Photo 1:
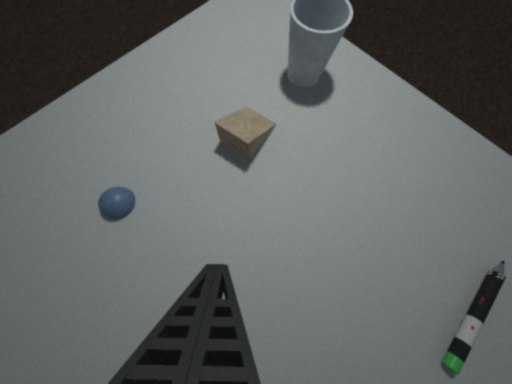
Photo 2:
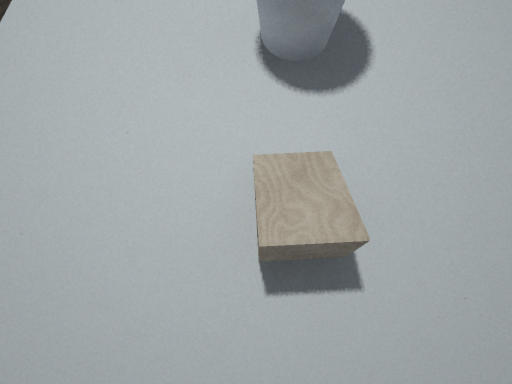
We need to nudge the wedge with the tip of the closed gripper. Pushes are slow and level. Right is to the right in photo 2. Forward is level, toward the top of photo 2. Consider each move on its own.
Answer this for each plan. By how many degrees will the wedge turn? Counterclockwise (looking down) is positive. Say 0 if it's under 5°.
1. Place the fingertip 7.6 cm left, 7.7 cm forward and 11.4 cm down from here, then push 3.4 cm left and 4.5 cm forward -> -25
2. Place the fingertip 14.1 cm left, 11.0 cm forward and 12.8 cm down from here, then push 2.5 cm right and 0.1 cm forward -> 22
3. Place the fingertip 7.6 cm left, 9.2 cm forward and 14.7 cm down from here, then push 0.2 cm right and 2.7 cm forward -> 19
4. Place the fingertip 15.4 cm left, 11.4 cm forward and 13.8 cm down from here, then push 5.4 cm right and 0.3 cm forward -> 50
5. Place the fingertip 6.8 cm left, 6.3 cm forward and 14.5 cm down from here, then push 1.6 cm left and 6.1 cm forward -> 19
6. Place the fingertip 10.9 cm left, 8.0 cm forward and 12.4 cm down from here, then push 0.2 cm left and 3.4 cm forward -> -12
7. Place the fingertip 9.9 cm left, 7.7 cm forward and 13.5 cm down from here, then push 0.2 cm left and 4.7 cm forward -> -7
